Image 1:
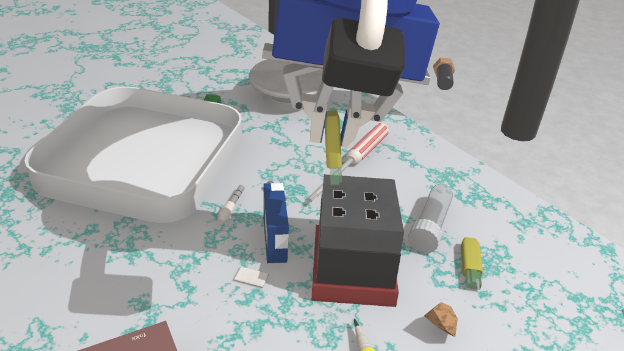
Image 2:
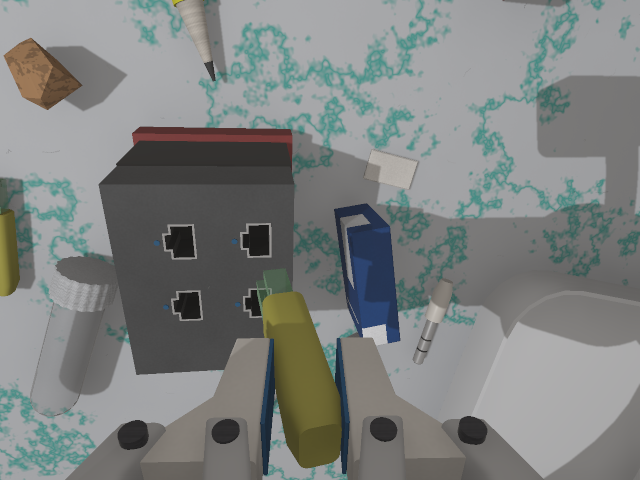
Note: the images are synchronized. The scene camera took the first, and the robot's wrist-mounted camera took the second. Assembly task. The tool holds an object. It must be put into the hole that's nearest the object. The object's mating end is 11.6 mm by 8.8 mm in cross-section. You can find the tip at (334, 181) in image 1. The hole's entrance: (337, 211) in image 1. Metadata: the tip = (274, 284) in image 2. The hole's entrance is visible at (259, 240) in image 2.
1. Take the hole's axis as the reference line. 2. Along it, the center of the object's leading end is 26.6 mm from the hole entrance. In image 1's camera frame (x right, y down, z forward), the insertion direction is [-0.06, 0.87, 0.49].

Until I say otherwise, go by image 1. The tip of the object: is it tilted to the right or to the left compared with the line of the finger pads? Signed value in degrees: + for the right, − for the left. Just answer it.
13
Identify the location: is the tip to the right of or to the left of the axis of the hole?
Left
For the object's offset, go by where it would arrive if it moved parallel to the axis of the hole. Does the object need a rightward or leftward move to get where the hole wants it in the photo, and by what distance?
Rightward, 5 mm
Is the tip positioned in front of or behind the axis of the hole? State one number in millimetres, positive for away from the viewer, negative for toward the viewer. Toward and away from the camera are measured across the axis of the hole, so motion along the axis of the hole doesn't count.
2
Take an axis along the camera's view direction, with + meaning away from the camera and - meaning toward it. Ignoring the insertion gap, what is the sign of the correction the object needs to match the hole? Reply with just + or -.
-
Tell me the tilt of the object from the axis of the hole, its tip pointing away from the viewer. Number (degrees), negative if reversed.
-1
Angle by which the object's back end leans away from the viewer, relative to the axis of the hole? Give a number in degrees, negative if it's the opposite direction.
1
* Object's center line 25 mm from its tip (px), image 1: (333, 152)
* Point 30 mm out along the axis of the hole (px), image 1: (341, 179)
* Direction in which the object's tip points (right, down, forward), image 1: [0.06, 0.89, 0.46]
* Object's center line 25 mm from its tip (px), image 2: (290, 339)
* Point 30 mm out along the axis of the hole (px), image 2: (259, 286)
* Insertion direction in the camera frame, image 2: [-0.13, -0.45, 0.88]
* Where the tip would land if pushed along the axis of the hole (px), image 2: (272, 244)
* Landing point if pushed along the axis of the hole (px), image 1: (332, 210)
